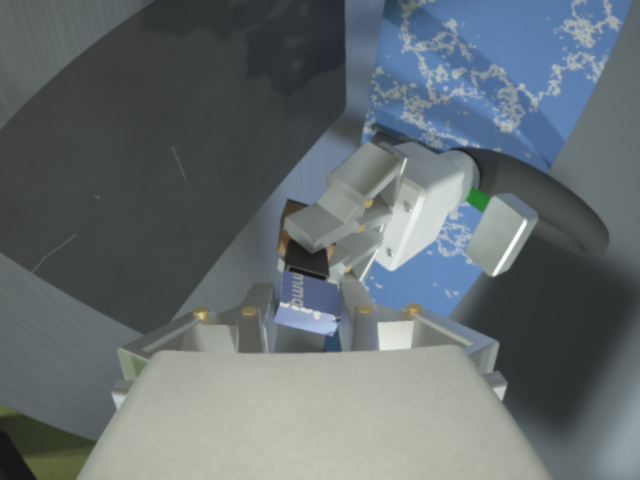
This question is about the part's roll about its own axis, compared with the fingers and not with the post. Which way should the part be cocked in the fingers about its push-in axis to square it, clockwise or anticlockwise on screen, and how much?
anticlockwise, 19.6°
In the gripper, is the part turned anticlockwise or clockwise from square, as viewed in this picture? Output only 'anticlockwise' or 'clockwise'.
clockwise
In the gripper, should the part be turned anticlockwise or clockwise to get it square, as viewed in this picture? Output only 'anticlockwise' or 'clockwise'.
anticlockwise
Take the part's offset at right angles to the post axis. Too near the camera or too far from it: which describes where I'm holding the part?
Too near the camera.
